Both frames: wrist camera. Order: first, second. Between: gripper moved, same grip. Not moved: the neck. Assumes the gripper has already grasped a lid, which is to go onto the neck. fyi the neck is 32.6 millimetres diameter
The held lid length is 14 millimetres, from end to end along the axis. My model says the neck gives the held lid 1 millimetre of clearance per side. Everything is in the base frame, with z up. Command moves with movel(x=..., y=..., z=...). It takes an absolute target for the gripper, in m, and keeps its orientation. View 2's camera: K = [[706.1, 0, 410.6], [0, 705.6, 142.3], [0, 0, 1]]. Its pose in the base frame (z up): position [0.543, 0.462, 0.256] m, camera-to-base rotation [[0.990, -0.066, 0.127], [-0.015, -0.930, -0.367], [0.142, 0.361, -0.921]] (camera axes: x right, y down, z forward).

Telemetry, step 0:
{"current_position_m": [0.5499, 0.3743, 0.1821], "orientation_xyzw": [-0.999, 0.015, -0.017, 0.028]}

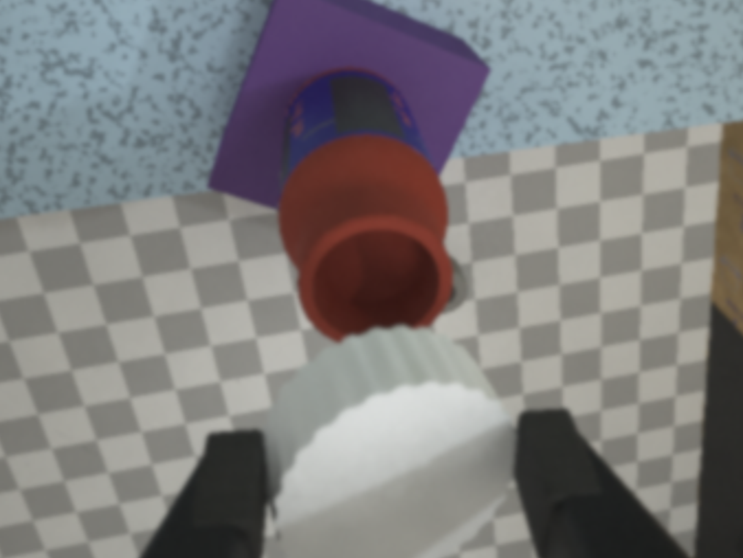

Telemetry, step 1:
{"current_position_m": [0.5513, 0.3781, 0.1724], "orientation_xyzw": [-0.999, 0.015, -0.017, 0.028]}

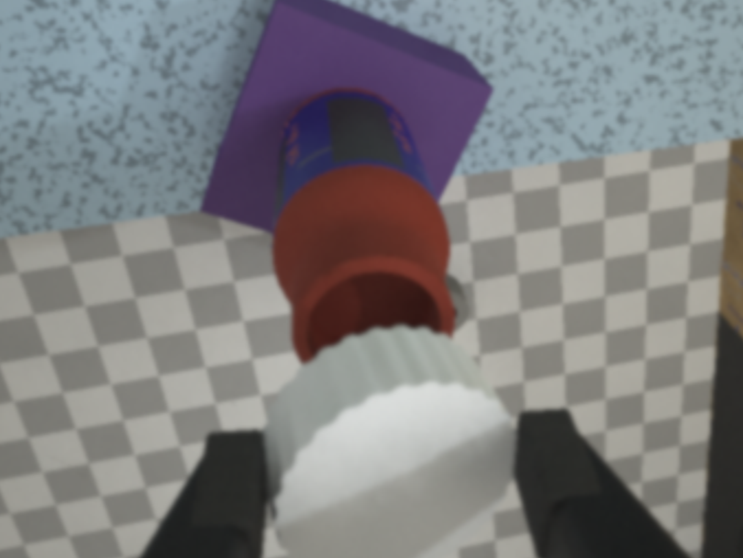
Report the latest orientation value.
[-0.999, 0.015, -0.017, 0.028]
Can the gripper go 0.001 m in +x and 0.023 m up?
movel(x=0.5523, y=0.3781, z=0.1954)
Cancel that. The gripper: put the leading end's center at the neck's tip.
movel(x=0.5532, y=0.3793, z=0.1486)
